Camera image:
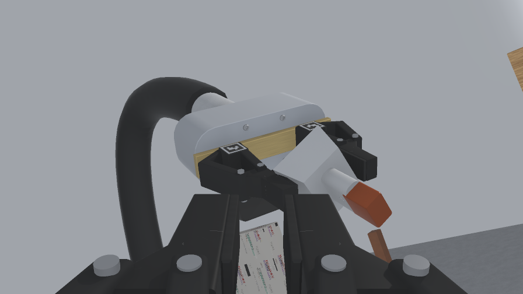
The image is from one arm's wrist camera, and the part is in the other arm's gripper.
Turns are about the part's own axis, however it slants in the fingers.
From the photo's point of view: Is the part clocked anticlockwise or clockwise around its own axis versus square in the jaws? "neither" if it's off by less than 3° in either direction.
Anticlockwise
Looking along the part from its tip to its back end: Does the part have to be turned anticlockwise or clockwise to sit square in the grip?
Clockwise
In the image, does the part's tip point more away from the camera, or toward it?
Toward
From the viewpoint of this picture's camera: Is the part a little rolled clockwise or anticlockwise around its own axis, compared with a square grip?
Anticlockwise
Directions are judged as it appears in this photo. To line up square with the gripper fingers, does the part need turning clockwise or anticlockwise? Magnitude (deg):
Clockwise, 31°
